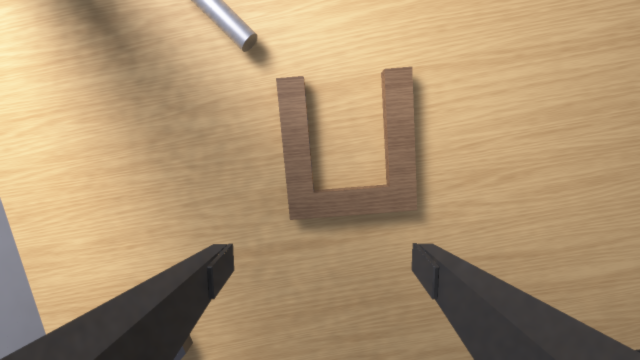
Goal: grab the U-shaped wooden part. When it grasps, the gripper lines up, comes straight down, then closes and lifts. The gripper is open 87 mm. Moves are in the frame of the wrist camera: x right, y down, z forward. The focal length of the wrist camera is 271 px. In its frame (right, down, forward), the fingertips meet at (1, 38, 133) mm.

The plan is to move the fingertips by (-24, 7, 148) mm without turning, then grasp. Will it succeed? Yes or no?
No

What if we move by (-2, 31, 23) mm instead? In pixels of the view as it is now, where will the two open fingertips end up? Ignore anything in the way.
(242, 299) and (394, 298)

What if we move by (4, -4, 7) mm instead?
(246, 246) and (415, 245)

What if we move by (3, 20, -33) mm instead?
(214, 335) and (449, 335)

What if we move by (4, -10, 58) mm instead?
(266, 218) and (390, 218)

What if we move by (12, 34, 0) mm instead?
(259, 326) and (436, 326)

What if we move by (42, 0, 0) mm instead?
(319, 256) and (497, 256)

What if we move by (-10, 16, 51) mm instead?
(243, 259) and (371, 259)

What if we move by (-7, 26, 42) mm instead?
(244, 279) and (379, 279)
